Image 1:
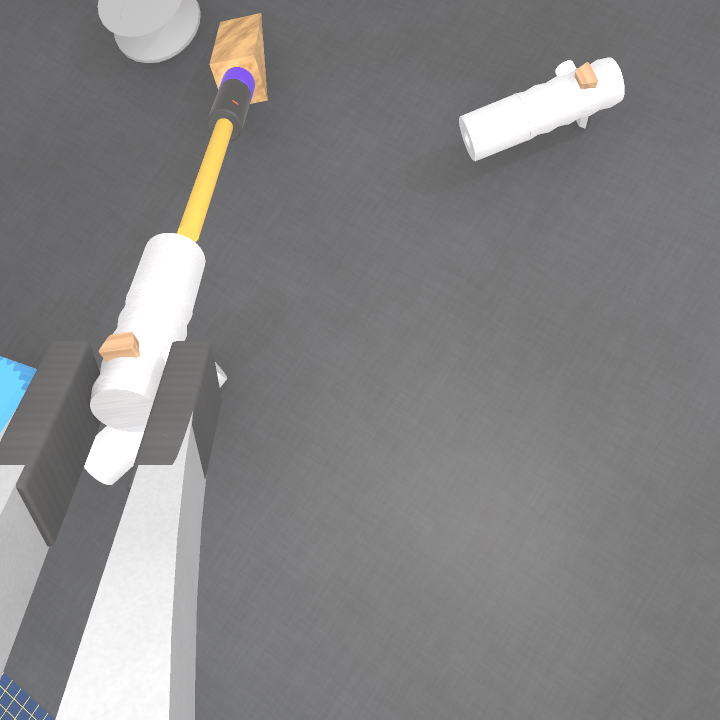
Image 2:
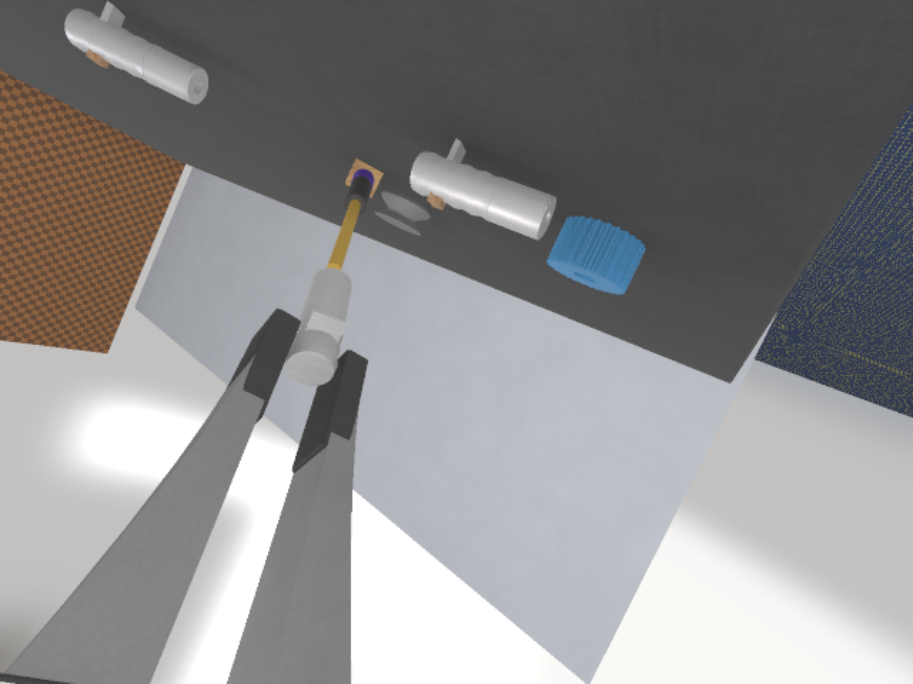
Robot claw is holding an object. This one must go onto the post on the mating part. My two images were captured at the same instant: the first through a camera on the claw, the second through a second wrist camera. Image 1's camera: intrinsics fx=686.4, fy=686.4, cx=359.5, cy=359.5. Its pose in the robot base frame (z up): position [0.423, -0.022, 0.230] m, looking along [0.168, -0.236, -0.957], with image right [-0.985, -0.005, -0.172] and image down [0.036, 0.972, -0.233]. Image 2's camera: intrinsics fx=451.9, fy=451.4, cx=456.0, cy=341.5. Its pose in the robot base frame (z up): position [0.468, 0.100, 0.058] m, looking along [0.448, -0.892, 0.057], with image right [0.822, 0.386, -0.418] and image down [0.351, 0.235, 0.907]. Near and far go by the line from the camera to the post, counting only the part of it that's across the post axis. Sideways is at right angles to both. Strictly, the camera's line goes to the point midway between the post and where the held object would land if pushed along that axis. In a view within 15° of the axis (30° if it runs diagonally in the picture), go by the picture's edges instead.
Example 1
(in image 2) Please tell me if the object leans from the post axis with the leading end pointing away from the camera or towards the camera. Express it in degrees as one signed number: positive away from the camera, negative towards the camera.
+3
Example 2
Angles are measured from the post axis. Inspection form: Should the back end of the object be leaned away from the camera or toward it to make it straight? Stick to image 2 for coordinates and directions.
The back end should be leaned 3° away from the camera.
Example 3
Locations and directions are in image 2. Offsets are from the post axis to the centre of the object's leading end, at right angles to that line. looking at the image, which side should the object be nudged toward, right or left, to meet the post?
left
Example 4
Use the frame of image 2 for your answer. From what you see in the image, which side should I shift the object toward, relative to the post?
The left
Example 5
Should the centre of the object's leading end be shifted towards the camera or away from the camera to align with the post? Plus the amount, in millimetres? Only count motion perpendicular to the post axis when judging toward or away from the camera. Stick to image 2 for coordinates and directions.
towards, 0.5 mm
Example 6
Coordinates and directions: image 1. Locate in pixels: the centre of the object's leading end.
[175, 256]
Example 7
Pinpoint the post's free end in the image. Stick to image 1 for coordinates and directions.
[188, 234]
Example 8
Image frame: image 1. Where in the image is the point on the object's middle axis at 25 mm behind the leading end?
[154, 321]
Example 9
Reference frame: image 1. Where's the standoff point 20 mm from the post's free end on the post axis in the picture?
[173, 278]
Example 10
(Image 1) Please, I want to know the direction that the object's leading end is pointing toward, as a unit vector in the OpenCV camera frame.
[0.02, -0.74, 0.68]
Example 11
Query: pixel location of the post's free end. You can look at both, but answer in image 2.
[333, 269]
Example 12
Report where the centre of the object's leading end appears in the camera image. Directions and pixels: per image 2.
[332, 284]
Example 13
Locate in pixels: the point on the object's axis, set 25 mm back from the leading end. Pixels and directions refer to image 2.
[323, 319]
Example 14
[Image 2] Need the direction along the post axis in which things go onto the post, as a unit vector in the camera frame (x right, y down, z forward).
[-0.03, -0.65, 0.76]
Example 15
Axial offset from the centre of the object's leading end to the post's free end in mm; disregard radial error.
10.5 mm
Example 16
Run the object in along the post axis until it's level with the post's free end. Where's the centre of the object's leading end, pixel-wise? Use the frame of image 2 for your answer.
[336, 271]
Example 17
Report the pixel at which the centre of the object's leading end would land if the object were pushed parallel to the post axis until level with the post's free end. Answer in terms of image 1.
[183, 234]
